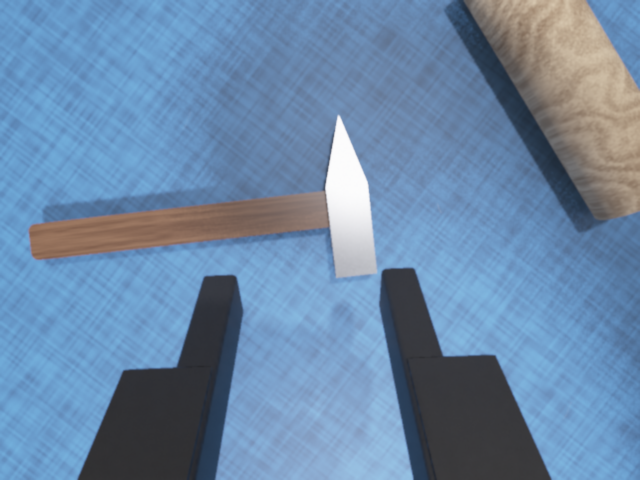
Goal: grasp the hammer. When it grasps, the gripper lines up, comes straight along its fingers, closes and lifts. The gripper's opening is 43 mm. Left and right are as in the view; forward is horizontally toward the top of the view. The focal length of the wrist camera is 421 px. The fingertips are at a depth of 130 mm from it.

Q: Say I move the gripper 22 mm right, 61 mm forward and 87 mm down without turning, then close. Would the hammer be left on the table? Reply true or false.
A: false

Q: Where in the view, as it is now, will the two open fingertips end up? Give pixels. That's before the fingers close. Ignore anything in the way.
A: (315, 151) and (398, 148)

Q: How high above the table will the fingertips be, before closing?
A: 11 mm

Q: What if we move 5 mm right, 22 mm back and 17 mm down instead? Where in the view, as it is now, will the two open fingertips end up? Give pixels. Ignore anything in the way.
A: (264, 348) and (386, 343)

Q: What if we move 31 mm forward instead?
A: (240, 192) and (380, 187)

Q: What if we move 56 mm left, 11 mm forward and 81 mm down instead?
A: (159, 249) and (245, 246)

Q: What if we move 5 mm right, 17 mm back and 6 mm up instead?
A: (255, 352) and (400, 346)

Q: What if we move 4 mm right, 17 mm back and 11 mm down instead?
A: (259, 339) and (386, 334)

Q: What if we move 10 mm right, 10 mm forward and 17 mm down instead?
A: (277, 258) and (400, 253)

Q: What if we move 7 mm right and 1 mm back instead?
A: (263, 295) and (402, 290)

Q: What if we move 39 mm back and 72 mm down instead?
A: (268, 354) and (357, 350)
